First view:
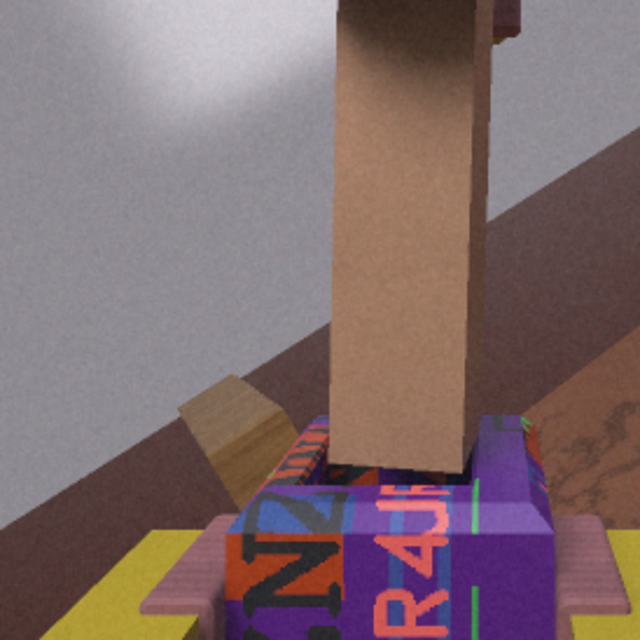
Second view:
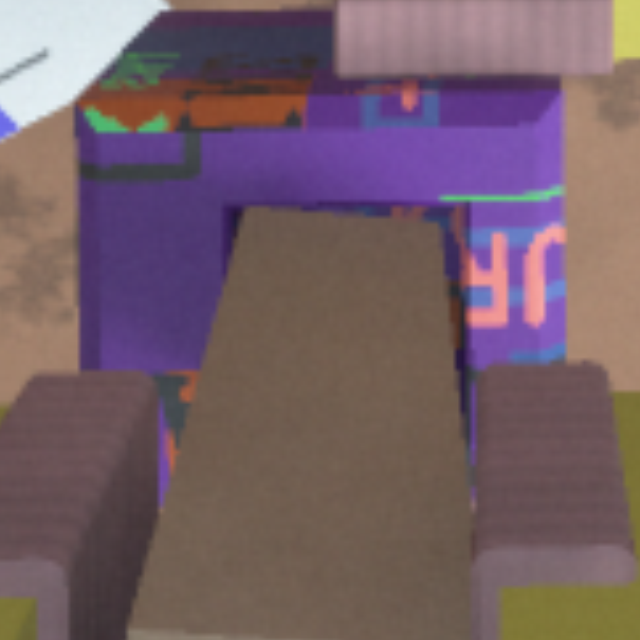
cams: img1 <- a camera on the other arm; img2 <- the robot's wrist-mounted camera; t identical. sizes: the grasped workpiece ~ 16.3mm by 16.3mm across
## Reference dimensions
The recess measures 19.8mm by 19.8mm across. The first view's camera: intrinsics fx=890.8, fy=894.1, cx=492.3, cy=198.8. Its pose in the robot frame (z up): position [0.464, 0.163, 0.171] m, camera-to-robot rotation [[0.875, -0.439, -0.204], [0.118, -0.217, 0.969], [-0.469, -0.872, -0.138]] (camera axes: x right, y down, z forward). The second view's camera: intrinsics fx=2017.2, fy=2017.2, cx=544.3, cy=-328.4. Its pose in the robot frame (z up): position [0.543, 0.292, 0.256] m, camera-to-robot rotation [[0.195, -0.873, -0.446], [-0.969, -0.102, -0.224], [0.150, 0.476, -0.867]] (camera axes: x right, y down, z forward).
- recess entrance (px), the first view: (395, 457)
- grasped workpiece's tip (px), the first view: (409, 446)
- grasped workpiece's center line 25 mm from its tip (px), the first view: (413, 252)
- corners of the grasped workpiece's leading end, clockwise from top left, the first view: (363, 421), (480, 429), (461, 474), (328, 464)
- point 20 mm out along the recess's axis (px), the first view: (394, 300)
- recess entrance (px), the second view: (347, 325)
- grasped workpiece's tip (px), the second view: (332, 310)
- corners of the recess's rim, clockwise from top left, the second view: (228, 211), (462, 206), (465, 439), (232, 444)
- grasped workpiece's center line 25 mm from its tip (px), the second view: (324, 412)
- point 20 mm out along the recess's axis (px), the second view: (327, 414)
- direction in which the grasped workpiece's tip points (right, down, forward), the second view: [-0.08, 0.02, 1.00]
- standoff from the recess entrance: 1.2 mm
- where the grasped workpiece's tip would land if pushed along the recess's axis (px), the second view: (334, 305)
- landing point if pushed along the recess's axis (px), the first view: (409, 455)
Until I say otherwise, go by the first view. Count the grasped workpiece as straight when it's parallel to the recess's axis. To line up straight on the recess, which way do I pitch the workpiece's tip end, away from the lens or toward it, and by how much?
Toward the lens, 4°
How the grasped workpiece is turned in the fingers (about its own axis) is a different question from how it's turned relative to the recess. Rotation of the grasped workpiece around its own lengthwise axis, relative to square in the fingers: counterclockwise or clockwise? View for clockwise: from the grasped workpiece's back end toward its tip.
clockwise
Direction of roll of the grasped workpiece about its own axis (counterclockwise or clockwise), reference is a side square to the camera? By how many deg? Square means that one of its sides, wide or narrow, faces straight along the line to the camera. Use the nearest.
clockwise, 12 degrees
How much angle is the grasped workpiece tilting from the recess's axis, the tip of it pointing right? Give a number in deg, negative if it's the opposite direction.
-1
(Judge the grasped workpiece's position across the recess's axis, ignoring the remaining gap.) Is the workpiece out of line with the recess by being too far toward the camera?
No
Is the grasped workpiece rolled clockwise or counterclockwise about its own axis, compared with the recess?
clockwise
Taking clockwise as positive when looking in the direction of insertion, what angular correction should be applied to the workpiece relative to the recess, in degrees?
-7°
